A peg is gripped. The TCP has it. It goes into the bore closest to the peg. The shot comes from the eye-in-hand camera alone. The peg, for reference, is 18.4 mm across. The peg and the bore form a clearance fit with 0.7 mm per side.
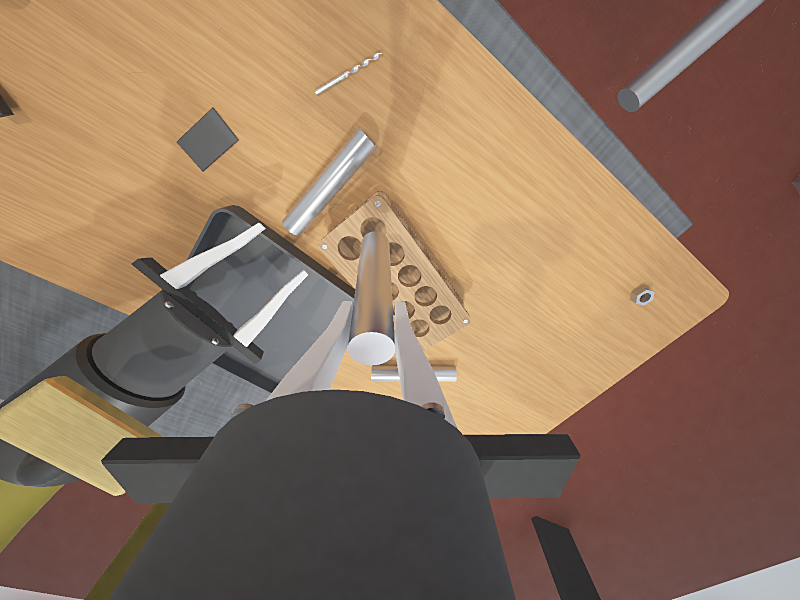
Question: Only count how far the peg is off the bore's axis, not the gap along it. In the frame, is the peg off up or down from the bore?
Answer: down
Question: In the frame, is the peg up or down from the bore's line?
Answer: It's down from the line in the frame.
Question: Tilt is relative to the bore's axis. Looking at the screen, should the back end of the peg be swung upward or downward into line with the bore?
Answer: upward
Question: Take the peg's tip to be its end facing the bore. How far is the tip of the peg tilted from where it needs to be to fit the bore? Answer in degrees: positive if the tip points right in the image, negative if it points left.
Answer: -3°
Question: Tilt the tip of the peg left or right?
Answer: Right
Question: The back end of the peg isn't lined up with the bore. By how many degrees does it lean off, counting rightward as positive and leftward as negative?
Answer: +3°
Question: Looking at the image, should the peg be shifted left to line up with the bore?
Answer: Yes
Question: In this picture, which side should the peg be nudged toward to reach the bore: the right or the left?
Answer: It should be nudged toward the left.
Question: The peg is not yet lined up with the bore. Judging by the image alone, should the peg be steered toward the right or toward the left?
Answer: Toward the left
